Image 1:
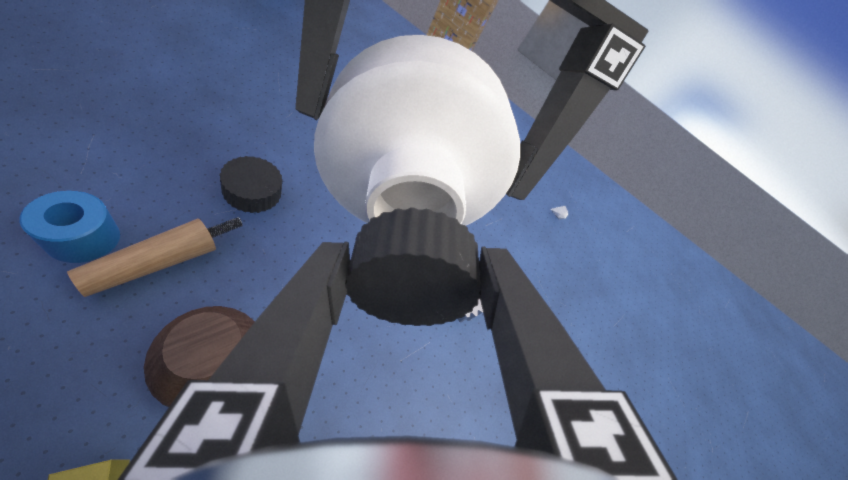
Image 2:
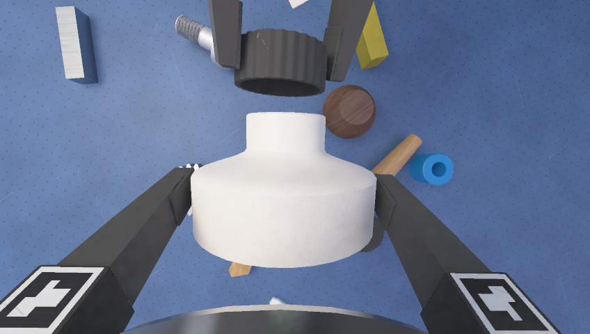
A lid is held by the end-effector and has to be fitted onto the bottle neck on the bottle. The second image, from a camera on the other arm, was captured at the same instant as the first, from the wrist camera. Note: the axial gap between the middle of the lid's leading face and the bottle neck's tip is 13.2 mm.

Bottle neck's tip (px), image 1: (415, 213)
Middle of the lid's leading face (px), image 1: (416, 251)
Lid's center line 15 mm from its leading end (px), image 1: (413, 287)
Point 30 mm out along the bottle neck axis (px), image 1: (412, 281)
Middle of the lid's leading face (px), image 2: (280, 88)
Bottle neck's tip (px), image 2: (286, 115)
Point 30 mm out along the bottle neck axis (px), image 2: (287, 48)
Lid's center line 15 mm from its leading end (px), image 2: (281, 56)
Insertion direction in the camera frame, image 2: [-0.02, 0.99, 0.15]
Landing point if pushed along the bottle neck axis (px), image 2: (279, 116)
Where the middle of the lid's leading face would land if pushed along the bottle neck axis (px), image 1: (417, 225)

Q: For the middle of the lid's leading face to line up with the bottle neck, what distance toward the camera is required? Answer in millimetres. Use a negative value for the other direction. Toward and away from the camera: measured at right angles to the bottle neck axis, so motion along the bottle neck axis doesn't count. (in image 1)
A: +6.3

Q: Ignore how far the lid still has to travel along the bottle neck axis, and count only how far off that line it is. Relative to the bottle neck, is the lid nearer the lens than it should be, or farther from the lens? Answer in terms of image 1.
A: Farther

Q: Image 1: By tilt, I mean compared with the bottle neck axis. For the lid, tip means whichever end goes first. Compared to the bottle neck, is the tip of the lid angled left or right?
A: Right.

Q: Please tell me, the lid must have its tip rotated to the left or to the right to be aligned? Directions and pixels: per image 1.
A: To the left.

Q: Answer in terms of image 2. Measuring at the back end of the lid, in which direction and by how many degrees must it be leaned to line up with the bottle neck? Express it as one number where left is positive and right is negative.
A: +2°

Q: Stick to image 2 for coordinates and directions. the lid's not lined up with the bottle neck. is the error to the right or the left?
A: to the left

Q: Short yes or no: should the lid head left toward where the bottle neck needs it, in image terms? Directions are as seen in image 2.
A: No
